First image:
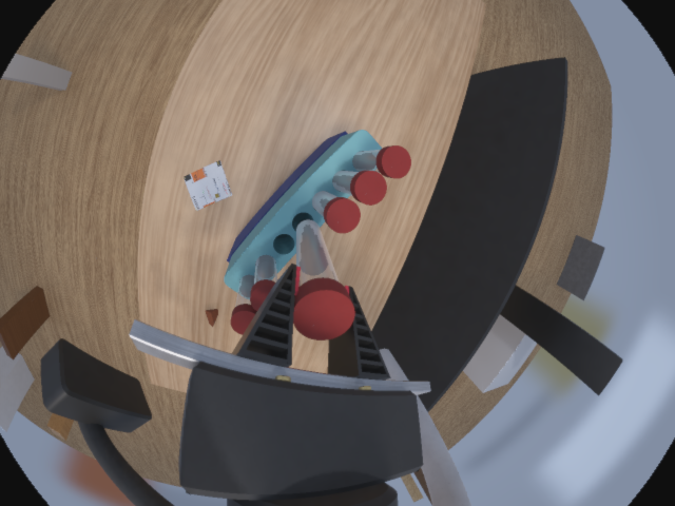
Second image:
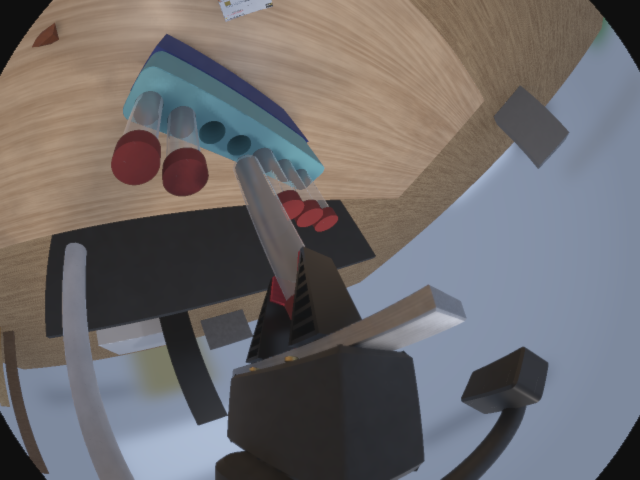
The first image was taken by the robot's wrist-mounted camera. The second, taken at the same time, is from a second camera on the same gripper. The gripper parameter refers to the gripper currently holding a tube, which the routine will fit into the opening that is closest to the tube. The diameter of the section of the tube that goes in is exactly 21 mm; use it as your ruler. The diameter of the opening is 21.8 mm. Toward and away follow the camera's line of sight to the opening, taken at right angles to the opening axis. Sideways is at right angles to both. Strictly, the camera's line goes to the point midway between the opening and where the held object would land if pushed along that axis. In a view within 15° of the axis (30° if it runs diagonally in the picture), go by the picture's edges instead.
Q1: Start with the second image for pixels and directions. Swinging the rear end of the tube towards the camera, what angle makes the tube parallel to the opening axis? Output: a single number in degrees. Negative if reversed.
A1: -6
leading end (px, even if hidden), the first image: (308, 231)
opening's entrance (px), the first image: (303, 223)
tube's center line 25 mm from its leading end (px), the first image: (309, 240)
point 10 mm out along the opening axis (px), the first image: (304, 225)
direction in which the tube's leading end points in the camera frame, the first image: [-0.17, -0.37, 0.91]
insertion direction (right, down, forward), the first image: [-0.28, -0.36, 0.89]
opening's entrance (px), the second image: (239, 145)
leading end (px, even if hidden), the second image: (245, 165)
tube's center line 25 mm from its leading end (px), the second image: (254, 184)
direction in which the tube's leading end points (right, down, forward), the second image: [-0.46, -0.76, 0.46]
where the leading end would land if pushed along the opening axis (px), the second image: (238, 146)
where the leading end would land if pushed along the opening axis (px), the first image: (303, 223)
